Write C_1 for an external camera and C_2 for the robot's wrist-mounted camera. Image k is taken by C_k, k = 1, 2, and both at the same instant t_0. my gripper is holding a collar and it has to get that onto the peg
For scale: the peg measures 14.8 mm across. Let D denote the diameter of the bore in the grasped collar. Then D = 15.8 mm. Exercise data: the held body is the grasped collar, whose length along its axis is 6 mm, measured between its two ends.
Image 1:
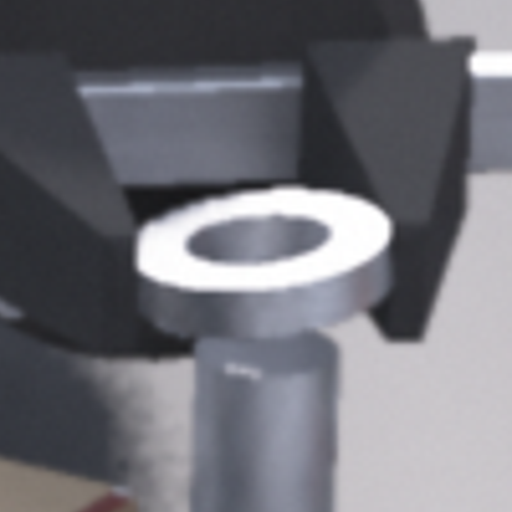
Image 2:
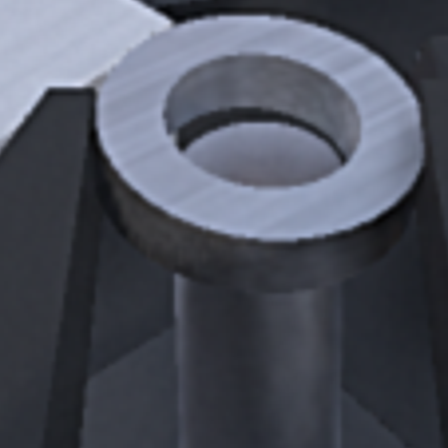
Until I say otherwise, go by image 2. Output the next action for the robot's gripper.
Tilt the collar's top 7° left, pivoting on its lower end. Move the collar 4.1 mm farther from the camera. Then guide it straight on.
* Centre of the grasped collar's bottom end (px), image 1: (263, 292)
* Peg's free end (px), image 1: (267, 349)
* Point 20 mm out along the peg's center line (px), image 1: (274, 161)
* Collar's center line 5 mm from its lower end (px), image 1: (259, 245)
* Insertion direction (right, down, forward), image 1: [-0.01, 0.90, 0.44]
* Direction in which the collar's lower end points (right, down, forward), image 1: [0.10, 0.89, 0.44]
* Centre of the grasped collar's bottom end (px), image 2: (255, 172)
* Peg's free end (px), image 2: (258, 180)
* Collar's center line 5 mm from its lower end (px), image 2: (262, 124)
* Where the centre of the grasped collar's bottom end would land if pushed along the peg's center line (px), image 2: (255, 215)
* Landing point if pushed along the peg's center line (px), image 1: (262, 334)
